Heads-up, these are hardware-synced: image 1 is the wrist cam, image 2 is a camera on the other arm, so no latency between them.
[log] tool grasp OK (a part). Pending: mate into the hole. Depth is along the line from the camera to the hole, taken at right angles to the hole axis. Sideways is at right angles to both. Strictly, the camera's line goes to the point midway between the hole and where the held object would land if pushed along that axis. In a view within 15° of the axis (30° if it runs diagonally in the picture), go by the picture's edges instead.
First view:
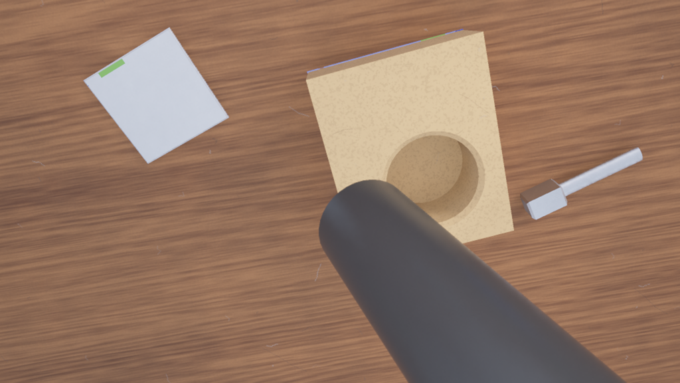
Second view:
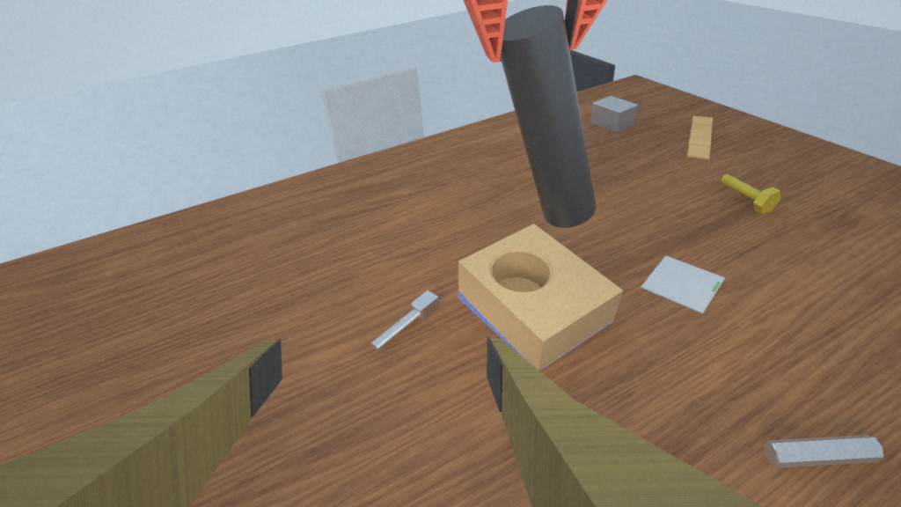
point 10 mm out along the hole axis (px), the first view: (439, 190)
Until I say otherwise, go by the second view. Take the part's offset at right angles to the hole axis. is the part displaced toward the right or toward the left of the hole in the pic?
toward the right
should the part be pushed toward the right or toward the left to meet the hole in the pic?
toward the left
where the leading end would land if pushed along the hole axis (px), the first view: (357, 187)
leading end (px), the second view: (569, 209)
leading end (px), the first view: (365, 225)
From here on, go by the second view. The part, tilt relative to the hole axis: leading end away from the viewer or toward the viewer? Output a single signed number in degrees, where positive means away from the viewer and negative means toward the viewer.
7
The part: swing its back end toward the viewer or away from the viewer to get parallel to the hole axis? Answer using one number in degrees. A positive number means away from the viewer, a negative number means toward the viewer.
7
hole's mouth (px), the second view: (520, 268)
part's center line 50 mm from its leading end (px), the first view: (445, 317)
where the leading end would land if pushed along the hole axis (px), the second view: (561, 255)
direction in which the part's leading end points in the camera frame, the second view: [0.33, 0.67, 0.67]
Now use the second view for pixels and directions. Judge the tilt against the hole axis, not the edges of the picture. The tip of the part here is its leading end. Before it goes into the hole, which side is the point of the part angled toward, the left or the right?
It's angled toward the right.
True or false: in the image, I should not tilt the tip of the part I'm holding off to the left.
False
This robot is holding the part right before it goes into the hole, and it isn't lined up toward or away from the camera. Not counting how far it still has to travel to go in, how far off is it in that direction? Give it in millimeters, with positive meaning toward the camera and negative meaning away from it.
-18.2 mm
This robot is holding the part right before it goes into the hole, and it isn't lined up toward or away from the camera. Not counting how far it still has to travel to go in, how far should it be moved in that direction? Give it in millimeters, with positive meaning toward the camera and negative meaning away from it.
+18.2 mm
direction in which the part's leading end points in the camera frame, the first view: [-0.34, -0.38, 0.86]
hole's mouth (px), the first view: (433, 182)
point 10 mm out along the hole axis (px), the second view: (522, 257)
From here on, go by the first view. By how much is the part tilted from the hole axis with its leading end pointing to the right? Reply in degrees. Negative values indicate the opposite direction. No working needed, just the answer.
-14
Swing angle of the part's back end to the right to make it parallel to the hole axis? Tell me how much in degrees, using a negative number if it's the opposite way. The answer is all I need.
-14
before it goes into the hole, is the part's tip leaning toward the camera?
yes
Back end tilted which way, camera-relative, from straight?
Away from the camera.
